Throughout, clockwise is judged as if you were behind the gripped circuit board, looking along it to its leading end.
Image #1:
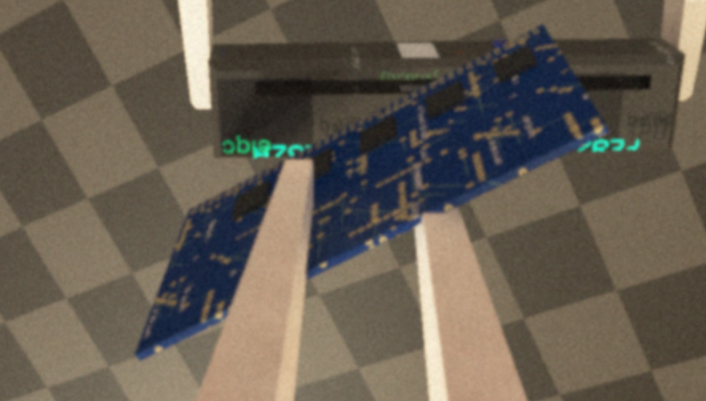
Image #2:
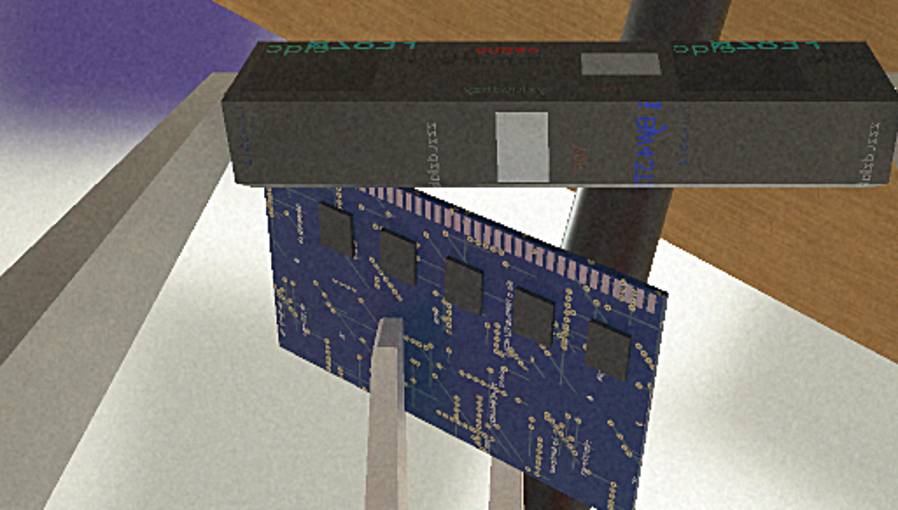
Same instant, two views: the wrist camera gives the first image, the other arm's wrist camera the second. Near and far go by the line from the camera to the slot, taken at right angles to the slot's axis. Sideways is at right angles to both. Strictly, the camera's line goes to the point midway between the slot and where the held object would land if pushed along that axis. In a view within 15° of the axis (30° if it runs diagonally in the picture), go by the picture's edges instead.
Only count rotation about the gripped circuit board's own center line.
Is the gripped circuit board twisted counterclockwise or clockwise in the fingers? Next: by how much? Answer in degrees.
Counterclockwise, 30°
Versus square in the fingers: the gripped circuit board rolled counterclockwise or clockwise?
Counterclockwise
